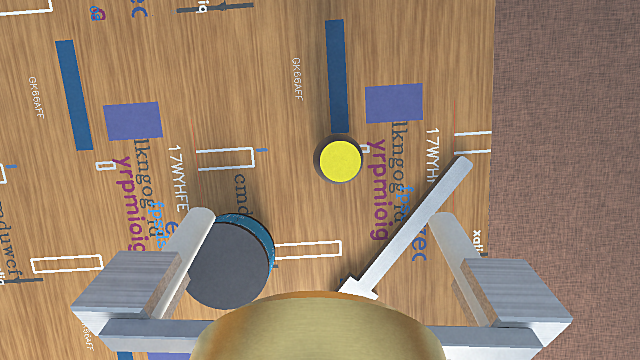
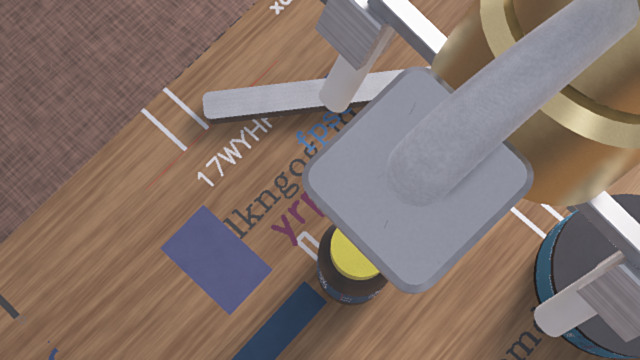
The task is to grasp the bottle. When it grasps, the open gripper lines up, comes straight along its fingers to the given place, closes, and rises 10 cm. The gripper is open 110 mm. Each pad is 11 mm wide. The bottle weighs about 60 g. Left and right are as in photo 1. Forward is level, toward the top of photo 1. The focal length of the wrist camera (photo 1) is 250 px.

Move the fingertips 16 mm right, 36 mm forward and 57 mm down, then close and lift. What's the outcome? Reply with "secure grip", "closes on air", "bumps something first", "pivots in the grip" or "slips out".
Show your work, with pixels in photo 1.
Open fingertips: [268, 144] and [419, 147]
Their height above the table: 67 mm
Way in: clear.
The fingers overlap it by 18 mm from their tips.
Width at the pads: 26 mm
Once gripped, the pads press on it about 10° from head-on.
Weight: about 60 g
Center of mass: [336, 158]
The pads can hold that.
Answer: secure grip

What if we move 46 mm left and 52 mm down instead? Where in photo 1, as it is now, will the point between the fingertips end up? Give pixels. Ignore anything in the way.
[258, 195]

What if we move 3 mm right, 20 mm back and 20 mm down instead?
[325, 238]

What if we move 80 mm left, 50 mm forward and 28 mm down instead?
[190, 122]

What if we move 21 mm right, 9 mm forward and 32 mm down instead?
[354, 187]

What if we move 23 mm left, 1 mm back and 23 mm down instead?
[284, 205]

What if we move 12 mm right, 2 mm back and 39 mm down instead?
[339, 201]

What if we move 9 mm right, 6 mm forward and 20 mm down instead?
[336, 196]
